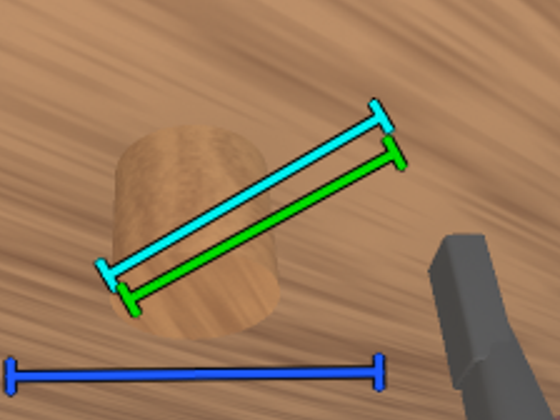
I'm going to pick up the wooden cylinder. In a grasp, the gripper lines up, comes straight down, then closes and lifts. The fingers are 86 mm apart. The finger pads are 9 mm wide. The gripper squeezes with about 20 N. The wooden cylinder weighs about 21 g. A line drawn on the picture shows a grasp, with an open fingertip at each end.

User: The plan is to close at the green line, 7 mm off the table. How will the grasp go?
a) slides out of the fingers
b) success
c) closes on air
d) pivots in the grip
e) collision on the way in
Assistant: a
